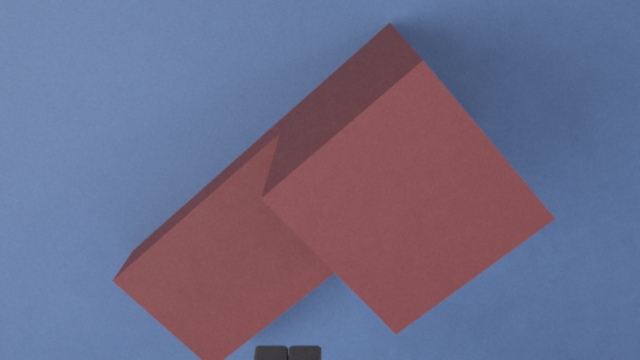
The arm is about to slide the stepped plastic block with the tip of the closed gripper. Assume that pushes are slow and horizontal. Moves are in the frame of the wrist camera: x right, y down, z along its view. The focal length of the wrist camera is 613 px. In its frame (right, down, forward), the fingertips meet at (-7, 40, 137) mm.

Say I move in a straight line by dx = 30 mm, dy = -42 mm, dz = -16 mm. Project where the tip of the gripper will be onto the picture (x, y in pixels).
(438, 173)

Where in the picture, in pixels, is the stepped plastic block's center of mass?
(337, 189)

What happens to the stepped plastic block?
It slides, and turns counterclockwise by about 30° (seen from above).

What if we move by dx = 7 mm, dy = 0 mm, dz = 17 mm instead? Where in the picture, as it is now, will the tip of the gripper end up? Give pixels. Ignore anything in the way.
(320, 339)

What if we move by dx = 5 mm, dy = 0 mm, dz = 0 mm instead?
(310, 359)
